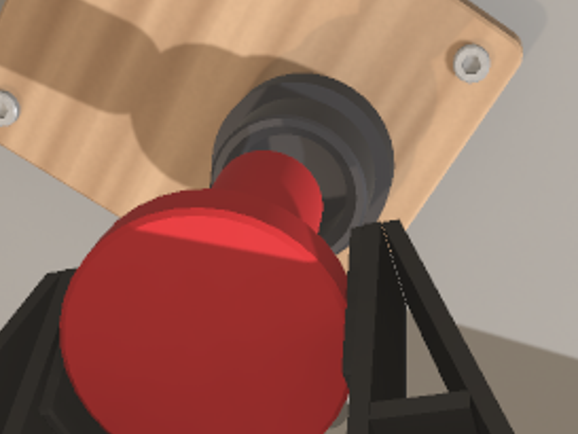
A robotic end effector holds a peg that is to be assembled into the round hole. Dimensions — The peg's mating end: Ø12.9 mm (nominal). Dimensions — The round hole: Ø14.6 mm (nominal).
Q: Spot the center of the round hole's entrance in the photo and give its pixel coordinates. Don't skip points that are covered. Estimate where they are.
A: [287, 194]
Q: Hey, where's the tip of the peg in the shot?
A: [268, 202]
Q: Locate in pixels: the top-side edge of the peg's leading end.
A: [265, 155]
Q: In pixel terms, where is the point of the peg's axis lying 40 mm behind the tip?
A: [210, 345]
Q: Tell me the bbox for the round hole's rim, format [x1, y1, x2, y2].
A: [231, 137, 344, 248]
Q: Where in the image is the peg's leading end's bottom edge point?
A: [271, 247]
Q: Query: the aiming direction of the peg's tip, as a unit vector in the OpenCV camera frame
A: [-0.01, -0.44, 0.90]
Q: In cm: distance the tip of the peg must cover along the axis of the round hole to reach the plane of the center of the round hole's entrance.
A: 1.03 cm
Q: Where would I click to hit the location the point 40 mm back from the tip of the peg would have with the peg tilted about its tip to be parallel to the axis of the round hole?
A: [171, 353]
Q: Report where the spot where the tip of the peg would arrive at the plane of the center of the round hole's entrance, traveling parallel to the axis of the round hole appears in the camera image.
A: [285, 176]
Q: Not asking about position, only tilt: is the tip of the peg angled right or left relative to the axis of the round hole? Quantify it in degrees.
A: left, 5°
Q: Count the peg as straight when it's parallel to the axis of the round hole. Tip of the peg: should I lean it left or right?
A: Right.
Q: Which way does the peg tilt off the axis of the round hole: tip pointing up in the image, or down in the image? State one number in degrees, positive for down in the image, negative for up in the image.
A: +1
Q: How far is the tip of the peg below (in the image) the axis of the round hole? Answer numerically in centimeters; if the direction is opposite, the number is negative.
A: -0.23
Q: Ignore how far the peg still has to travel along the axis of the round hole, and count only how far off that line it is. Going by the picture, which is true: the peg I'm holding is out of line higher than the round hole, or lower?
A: higher
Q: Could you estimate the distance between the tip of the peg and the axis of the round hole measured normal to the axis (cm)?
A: 0.24 cm
